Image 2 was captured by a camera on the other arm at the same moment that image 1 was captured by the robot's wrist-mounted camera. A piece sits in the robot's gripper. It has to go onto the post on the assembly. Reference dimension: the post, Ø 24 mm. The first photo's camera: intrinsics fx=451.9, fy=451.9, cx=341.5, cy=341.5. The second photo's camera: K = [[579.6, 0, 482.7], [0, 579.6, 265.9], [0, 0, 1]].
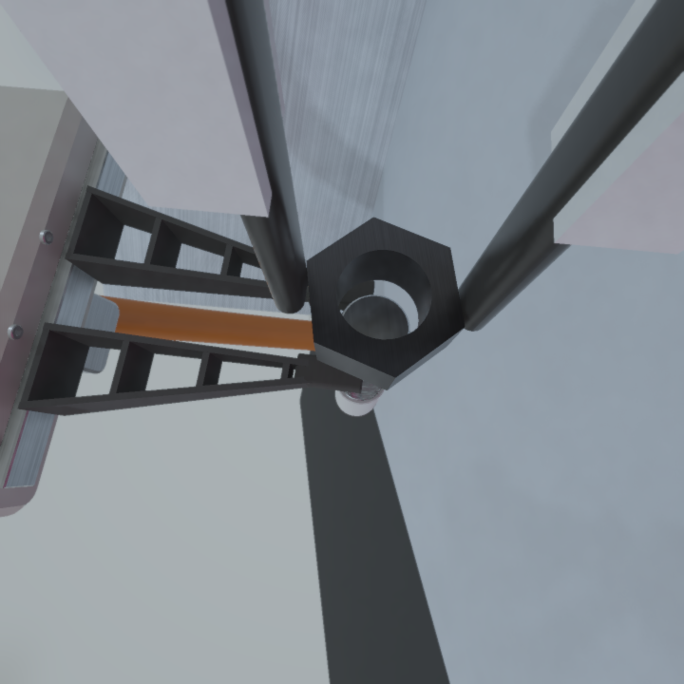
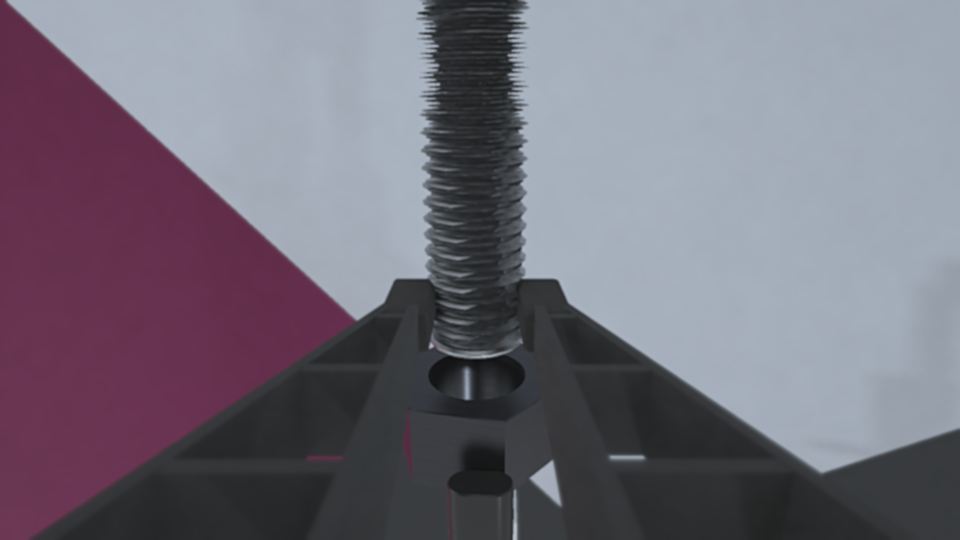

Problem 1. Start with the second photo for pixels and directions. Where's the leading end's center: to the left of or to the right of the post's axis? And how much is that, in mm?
0.0 mm

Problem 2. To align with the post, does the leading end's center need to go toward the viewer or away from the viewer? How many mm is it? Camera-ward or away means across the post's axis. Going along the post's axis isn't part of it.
0.0 mm

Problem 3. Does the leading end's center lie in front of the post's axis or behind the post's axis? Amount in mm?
0.0 mm
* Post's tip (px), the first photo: [374, 327]
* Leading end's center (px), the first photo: [377, 318]
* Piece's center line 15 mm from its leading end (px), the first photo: [382, 300]
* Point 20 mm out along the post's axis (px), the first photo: [380, 306]
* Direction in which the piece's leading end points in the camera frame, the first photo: [-0.01, 0.26, 0.97]
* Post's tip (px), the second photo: [476, 337]
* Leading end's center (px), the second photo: [476, 373]
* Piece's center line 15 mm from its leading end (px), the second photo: [477, 423]
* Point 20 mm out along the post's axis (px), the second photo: [477, 407]
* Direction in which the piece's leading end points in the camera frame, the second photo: [-0.01, -0.94, -0.33]
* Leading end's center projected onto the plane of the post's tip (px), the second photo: [476, 337]
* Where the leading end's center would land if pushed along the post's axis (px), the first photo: [374, 327]
